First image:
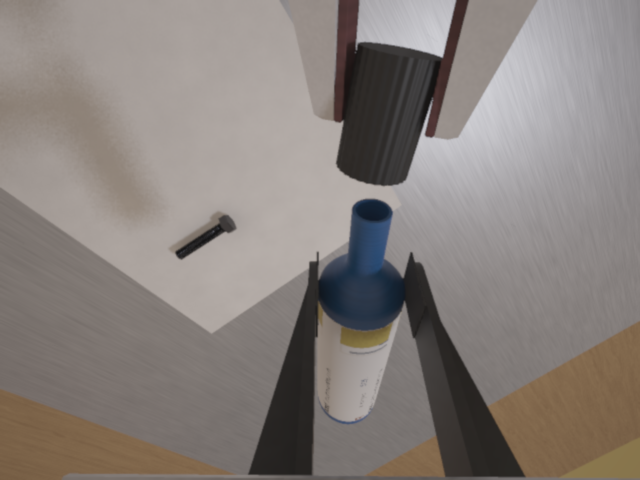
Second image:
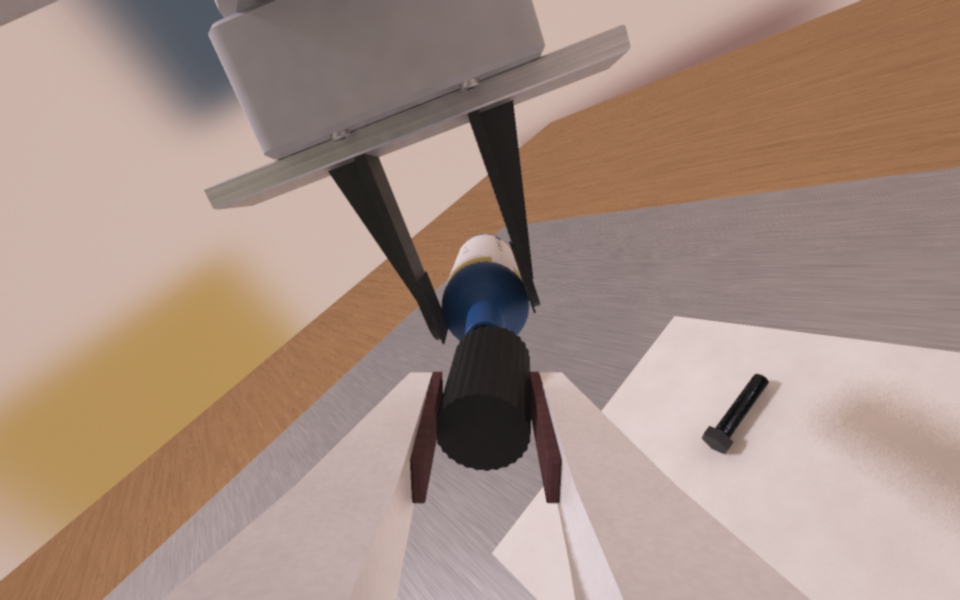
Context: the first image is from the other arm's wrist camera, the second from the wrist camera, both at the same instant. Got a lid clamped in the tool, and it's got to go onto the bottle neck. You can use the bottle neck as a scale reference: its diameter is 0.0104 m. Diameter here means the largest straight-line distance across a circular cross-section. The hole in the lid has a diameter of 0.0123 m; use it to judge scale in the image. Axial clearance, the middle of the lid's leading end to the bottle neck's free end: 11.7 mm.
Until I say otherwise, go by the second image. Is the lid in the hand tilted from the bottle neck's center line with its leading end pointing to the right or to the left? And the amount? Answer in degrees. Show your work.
Leading end at [492, 358]
20 mm back along its center line: [484, 418]
If it were straight, that would be at [493, 402]
The difference has a component of 9.9 px to the left
At about 5.65 px/mm, that's 9.9 / 5.65 = 1.8 mm
Its back end leans asin(1.8 / 20) = 5° that way, so its leading end points to the right
Answer: Right, 5°
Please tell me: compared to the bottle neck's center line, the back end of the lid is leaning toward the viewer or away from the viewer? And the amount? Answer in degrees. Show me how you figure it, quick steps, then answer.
If it were straight, the lid would be seen about 22° from end-on
It's seen about 32° from end-on
Its back end leans 32 - 22 = 10° away from the viewer, so its leading end points toward the viewer
Answer: Away, 10°
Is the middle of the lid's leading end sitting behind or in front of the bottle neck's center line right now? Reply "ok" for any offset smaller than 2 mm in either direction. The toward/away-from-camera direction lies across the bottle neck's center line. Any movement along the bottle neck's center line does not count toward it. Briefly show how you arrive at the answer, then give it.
The second image: leading end at [492, 358], bottle neck at [485, 340]
The first image: leading end at [371, 168], bottle neck at [372, 210]
Let g be the gap along the axis, d the offset away from the second image's camera, and s the offset to the right in the second image
s ≈ 1.5 mm
In the second image it looks 3.9 mm out along the axis: 0.34 g + 0.94 d - 0.02 s = 3.9
In the first image it looks 9.3 mm out along the axis: 0.79 g + 0.61 d + 0.08 s = 9.3
Solving: g = 11.6 mm, d = 0.0 mm
Answer: ok
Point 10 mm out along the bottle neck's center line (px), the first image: [377, 176]
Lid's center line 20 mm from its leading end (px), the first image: [395, 74]
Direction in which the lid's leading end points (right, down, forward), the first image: [-0.14, 0.80, 0.59]
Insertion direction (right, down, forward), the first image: [0.00, 0.72, 0.69]
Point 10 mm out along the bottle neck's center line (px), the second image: [485, 356]
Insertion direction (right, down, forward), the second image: [0.00, -0.24, 0.97]
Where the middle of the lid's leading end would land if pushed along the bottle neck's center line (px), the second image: [491, 340]
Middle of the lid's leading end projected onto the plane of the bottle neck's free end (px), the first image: [366, 208]
